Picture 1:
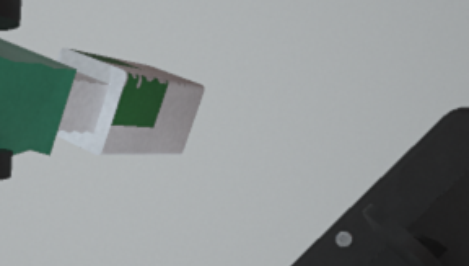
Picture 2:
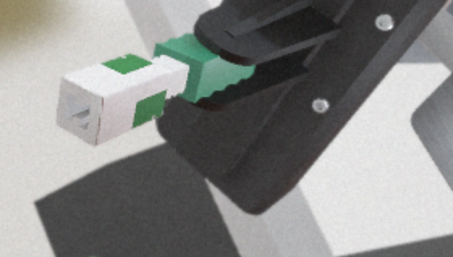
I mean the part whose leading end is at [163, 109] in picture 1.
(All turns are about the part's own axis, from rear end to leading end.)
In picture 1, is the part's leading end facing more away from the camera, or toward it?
away
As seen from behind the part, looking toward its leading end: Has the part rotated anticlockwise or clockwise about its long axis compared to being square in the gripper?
clockwise
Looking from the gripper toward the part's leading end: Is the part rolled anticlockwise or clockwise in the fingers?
clockwise
